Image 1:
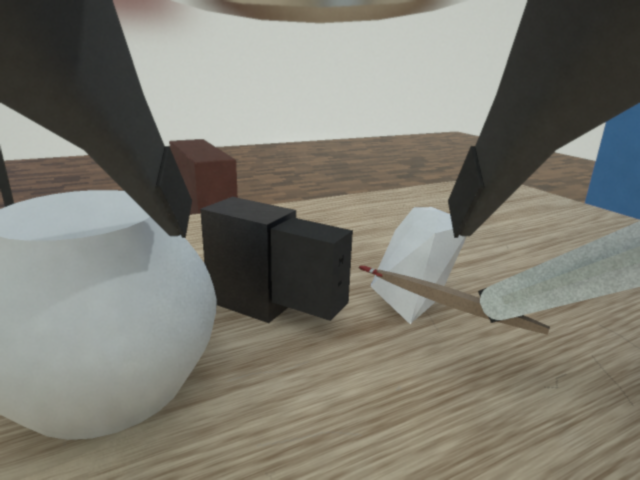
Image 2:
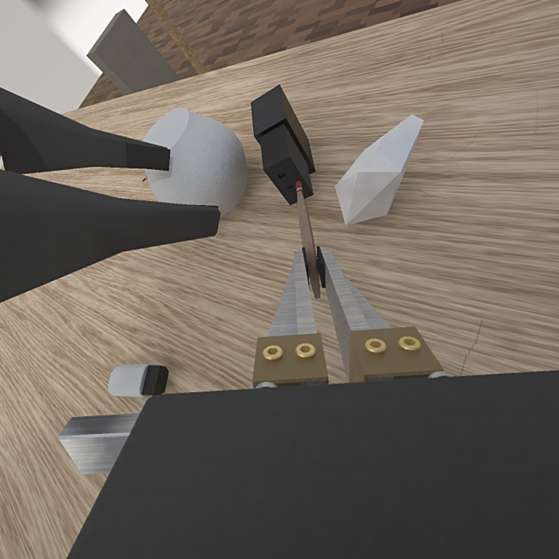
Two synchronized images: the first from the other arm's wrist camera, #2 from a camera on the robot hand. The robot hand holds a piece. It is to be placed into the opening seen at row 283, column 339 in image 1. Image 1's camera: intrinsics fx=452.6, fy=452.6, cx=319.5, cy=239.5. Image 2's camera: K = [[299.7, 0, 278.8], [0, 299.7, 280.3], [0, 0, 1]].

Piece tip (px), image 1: (359, 266)
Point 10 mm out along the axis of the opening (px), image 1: (360, 289)
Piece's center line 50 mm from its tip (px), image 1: (472, 304)
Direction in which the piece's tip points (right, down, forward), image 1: [-0.85, -0.28, 0.44]
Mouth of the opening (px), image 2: (290, 187)
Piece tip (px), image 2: (297, 181)
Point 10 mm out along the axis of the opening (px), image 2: (291, 198)
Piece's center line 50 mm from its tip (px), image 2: (309, 250)
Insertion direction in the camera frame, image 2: [-0.10, -0.87, 0.48]
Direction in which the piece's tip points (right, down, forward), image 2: [-0.10, -0.90, 0.42]
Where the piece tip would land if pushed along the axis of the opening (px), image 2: (296, 175)
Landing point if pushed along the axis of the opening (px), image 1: (348, 263)
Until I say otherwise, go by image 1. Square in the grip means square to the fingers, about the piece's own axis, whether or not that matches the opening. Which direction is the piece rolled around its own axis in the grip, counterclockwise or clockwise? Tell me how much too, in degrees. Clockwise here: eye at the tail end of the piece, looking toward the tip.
Can't tell exactly from this view: somewhere between 1.0° clockwise and 42.0° counterclockwise. I'd look again from closer, or from another side.
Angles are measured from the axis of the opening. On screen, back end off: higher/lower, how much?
Lower, 4.1°
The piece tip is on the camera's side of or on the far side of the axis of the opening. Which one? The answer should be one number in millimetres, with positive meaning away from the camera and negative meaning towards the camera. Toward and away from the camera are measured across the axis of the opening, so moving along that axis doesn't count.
3.9
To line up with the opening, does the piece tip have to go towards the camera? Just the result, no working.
Yes
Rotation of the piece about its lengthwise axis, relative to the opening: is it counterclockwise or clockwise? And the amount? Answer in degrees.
Can't tell exactly from this view: probably between 35.0° clockwise and 9.0° counterclockwise. I'd look again from closer, or from another side.
